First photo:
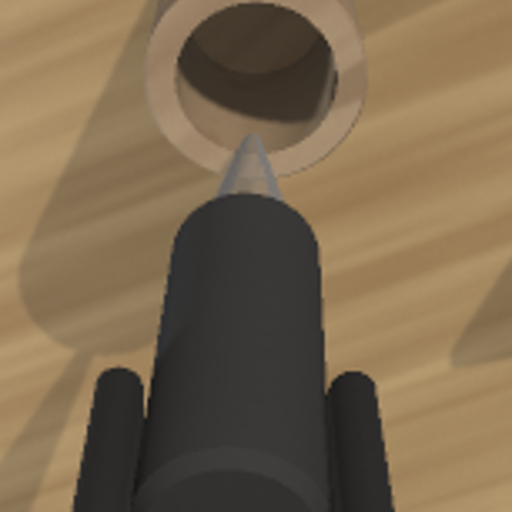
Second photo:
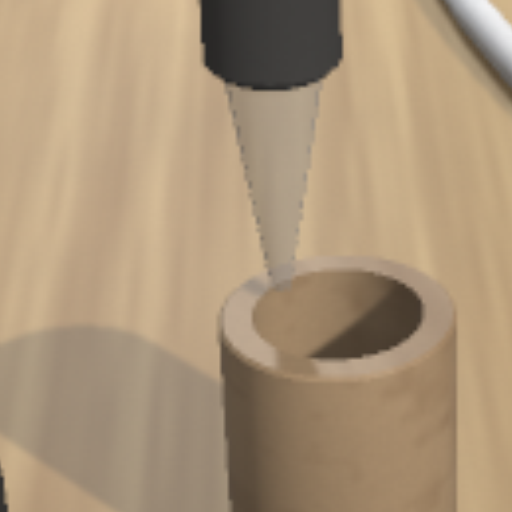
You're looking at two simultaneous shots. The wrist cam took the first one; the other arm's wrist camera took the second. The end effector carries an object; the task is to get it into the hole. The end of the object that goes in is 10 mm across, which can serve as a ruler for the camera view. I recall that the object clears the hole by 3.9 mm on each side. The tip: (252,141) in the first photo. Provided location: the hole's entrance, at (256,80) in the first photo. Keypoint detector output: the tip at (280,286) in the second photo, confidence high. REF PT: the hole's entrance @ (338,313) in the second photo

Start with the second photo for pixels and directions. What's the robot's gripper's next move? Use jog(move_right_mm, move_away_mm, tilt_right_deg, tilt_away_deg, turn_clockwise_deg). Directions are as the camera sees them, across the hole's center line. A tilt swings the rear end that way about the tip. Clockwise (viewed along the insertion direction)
jog(5.8, -2.9, 0, -1, 0)
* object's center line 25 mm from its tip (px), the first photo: (246,252)
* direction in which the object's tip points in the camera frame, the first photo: [0.03, -0.46, 0.89]
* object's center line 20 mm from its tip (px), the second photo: (274,113)
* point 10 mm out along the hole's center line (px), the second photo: (335,229)
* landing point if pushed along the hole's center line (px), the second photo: (281,301)
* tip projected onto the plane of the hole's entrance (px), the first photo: (252,134)
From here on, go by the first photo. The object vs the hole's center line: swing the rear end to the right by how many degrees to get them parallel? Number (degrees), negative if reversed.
+1
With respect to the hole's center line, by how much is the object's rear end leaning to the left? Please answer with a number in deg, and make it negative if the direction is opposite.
+1
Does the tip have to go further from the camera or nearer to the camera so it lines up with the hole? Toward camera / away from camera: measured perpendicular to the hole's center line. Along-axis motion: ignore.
nearer
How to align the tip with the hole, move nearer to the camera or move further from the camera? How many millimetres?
6.5 mm nearer
